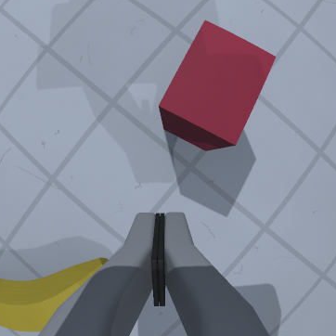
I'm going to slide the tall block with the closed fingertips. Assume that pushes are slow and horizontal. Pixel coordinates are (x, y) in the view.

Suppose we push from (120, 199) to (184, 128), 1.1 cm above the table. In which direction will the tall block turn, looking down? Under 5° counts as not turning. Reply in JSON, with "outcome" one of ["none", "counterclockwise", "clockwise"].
{"outcome": "none"}
